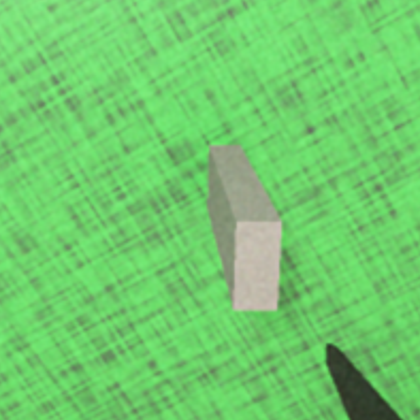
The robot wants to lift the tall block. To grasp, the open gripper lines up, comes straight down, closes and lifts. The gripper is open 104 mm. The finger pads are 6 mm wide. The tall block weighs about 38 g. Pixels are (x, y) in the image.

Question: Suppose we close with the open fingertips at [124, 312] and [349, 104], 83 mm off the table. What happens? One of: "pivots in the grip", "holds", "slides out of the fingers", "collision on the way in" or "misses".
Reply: slides out of the fingers
